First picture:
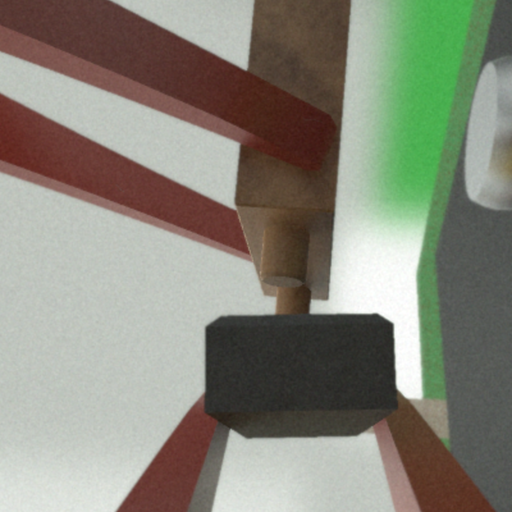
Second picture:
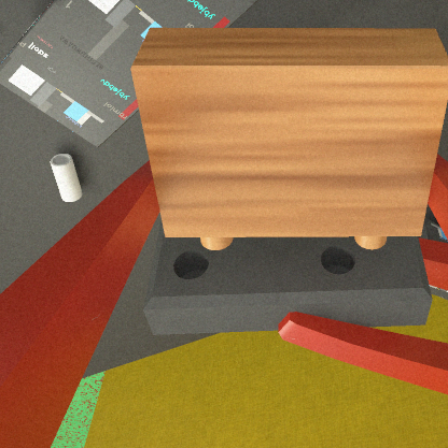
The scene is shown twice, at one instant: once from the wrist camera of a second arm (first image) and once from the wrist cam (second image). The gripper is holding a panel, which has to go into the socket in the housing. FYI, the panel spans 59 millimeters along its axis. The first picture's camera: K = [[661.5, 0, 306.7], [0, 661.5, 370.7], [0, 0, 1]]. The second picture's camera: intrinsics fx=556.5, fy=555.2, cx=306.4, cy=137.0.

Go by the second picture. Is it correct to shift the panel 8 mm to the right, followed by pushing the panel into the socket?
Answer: No. That move goes the wrong way. Swing the panel's back end 6° toward the viewer, pivoting on its leading end. Shift the panel 8 mm to the left. Then slide it straight in.
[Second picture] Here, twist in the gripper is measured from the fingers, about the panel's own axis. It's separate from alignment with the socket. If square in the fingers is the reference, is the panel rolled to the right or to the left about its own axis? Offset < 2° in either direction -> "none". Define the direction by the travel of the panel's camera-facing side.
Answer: none
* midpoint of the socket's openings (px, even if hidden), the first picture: [288, 359]
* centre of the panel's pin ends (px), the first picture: [287, 307]
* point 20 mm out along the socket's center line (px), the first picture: [287, 274]
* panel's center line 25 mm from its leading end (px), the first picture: [296, 197]
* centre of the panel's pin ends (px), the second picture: [293, 239]
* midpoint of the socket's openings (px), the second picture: [264, 262]
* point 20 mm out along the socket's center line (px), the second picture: [260, 216]
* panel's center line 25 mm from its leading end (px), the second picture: [293, 168]
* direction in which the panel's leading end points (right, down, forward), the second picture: [-0.01, 0.80, 0.60]
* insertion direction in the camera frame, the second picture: [0.00, 0.74, 0.68]
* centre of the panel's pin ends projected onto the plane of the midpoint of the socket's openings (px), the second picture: [294, 260]
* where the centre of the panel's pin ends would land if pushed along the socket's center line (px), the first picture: [288, 352]
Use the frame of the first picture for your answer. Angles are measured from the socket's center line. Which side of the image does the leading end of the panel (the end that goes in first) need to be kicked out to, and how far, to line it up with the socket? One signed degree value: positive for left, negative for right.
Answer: -6°
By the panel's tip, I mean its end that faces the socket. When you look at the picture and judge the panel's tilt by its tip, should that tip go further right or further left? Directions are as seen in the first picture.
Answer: The tip should go further right.
